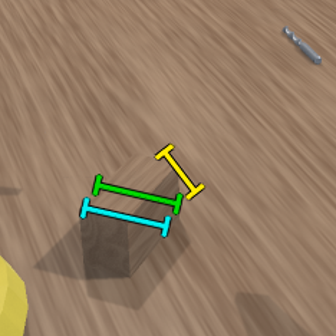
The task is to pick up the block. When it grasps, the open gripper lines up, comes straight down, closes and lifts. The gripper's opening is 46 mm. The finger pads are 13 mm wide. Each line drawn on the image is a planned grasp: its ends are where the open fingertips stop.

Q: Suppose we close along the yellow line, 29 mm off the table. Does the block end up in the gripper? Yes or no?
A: No
